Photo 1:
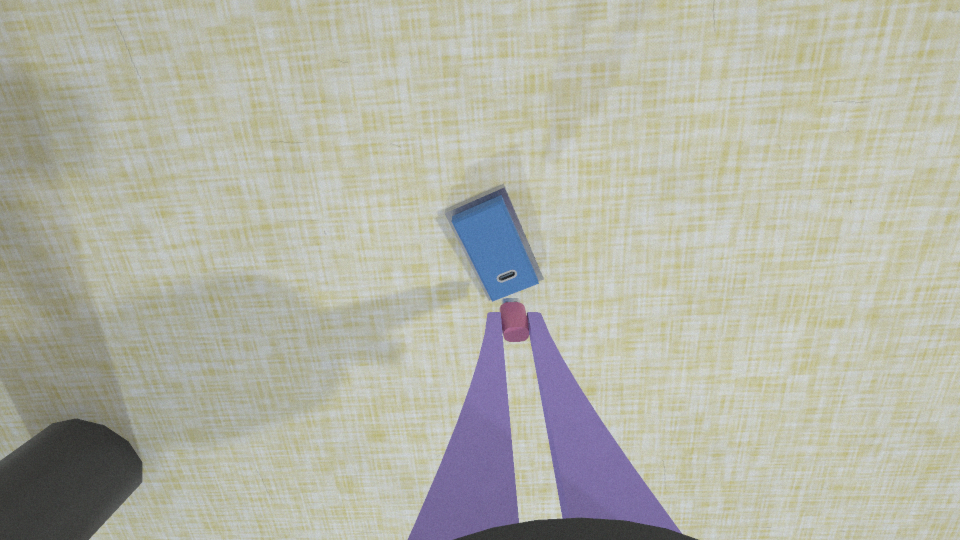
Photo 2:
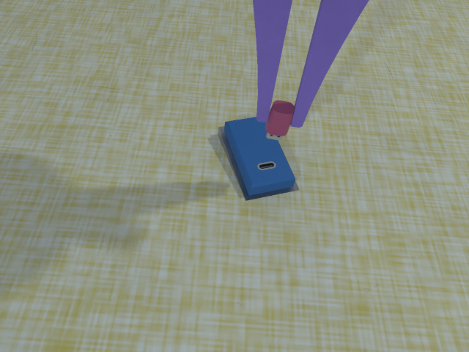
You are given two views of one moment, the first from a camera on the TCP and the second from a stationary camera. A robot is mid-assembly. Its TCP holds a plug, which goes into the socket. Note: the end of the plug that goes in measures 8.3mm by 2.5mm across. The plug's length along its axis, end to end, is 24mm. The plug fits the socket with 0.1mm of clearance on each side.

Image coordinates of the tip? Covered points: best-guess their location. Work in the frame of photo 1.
(510,300)
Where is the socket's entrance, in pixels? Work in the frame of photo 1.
(506,276)
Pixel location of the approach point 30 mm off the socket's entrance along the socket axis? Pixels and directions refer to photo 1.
(511,307)
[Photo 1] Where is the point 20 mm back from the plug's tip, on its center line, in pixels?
(515,328)
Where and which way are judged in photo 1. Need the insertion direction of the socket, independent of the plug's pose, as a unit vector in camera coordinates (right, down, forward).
[-0.01, -0.45, 0.89]
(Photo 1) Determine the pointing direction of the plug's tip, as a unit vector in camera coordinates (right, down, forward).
[-0.03, -0.52, 0.86]
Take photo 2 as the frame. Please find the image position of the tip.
(273,137)
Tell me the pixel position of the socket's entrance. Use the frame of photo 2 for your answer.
(266,165)
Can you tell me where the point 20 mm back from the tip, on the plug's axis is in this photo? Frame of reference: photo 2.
(281,112)
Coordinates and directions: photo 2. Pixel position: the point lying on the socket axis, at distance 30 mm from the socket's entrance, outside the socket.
(276,129)
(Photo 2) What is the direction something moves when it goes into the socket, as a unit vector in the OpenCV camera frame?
[-0.10, 0.59, 0.80]
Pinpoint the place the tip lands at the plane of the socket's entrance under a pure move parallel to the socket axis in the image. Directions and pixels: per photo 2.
(266,165)
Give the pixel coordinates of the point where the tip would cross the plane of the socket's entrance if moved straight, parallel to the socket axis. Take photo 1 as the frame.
(506,276)
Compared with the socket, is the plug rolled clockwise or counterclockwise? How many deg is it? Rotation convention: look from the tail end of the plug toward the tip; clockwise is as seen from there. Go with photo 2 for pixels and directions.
Clockwise, 24°
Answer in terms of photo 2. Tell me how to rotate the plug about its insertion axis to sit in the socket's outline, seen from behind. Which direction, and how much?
Counterclockwise, 24 degrees
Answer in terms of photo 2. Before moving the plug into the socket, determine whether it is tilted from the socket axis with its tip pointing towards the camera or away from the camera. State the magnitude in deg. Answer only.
Away, 4°
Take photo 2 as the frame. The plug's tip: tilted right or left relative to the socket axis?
Left
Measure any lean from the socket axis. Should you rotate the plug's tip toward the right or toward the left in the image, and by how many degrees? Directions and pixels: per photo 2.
Toward the right, 2°
